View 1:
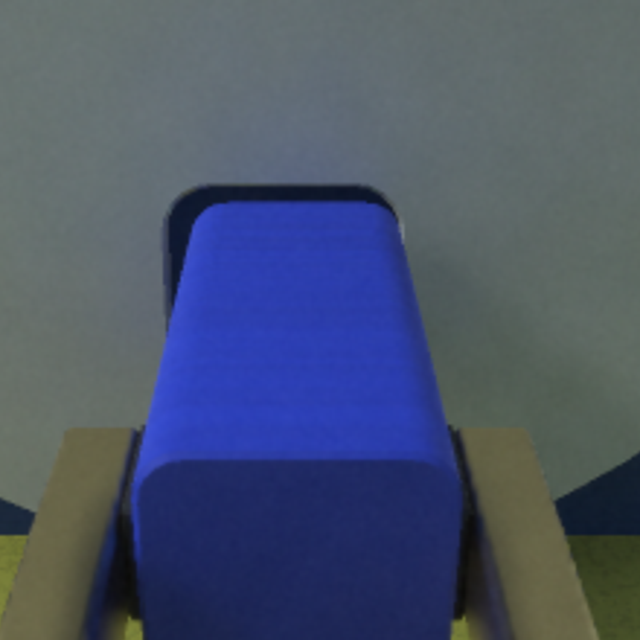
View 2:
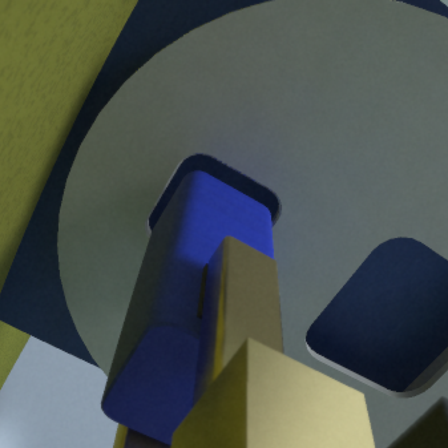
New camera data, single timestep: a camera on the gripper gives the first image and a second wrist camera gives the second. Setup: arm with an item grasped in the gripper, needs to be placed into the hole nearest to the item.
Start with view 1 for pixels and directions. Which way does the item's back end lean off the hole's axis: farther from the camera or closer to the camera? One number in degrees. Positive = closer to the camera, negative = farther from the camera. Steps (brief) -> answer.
Leading end at [296, 298]
50 mm back along its center line: [296, 491]
If it were straight, that would be at [295, 491]
The difference has a component of 0.3 px closer to the camera
At about 9.38 px/mm, that's 0.3 / 9.38 = 0.0 mm
Its back end leans asin(0.0 / 50) = 0° that way
Answer: 0

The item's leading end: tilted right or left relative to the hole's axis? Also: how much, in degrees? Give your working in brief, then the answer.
Leading end at [296, 298]
50 mm back along its center line: [296, 491]
If it were straight, that would be at [295, 491]
The difference has a component of 0.8 px right
At about 10.79 px/mm, that's 0.8 / 10.79 = 0.1 mm
Its back end leans asin(0.1 / 50) = 0° that way
Answer: 0°

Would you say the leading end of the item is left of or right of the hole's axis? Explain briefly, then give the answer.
Leading end at [296, 298], hole at [283, 297]
Gap along the axis ≈ 1.7 mm
Pushed straight in, it lands at [296, 293]
Its miss has a component of 12.8 px right
Scale that way ≈ 7.75 px/mm
Offset = 12.8 / 7.75 = 1.7 mm
Answer: Right

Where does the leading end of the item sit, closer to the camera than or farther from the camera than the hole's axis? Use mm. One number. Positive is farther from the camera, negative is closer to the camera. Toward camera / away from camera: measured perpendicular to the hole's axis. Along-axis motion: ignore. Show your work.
View 1: leading end at [296, 298], hole at [283, 297]
View 2: leading end at [210, 226], hole at [212, 218]
Let g be the gap along the axis, d the offset away from view 1's camera, and s the offset to the right in view 1
s ≈ 1.7 mm
In view 1 it looks 0.1 mm out along the axis: 0.36 g + 0.93 d - 0.01 s = 0.1
In view 2 it looks 2.3 mm out along the axis: 0.43 g - 0.37 d + 0.82 s = 2.3
Solving: g = 1.7 mm, d = -0.5 mm
Answer: -0.5
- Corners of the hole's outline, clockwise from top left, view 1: [164, 188], [401, 187], [394, 400], [173, 400]
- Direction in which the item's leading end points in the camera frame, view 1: [0.00, -0.52, 0.86]
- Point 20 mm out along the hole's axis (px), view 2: [207, 253]
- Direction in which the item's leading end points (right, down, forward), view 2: [0.00, -0.58, 0.81]
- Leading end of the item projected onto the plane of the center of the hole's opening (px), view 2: [210, 223]
